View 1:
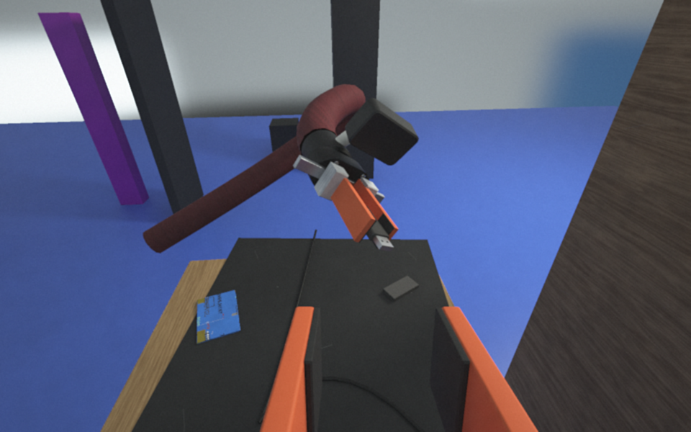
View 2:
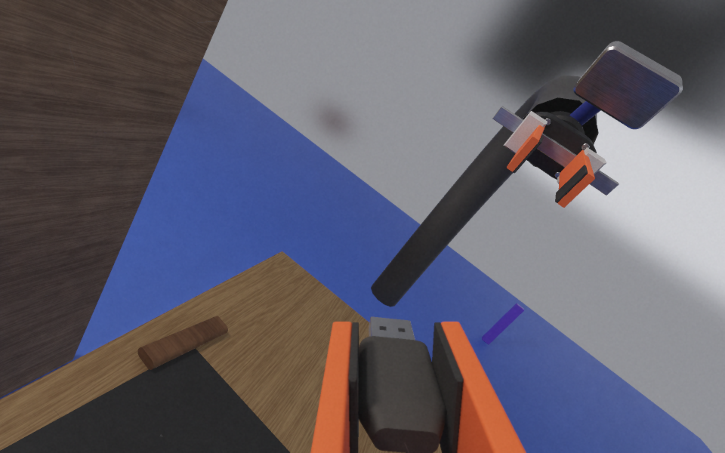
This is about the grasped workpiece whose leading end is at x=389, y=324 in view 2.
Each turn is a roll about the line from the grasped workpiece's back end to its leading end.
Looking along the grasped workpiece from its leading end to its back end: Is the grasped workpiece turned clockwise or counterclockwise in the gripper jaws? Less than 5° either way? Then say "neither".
Counterclockwise

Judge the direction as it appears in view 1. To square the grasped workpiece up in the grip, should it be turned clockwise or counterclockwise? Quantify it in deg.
7° clockwise
